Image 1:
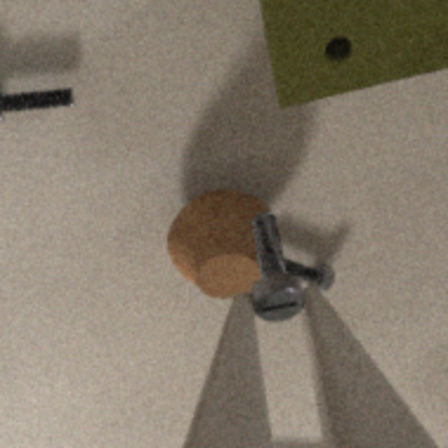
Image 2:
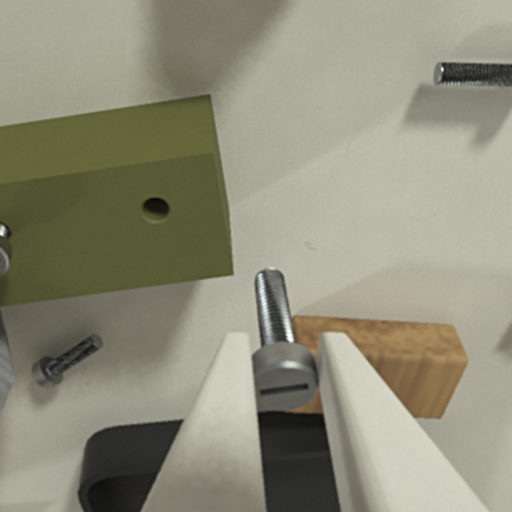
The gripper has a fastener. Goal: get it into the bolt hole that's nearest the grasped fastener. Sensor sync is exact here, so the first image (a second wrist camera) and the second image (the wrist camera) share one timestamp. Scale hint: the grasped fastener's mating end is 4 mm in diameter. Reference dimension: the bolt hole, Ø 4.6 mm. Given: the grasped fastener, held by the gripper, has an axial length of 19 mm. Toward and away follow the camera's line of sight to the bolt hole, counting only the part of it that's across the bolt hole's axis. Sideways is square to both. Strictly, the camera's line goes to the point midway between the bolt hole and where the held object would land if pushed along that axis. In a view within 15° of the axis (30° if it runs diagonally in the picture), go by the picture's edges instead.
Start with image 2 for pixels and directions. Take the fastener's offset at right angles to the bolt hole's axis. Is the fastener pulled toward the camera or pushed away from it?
pulled

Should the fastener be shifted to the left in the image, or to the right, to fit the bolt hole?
It should be shifted to the left.
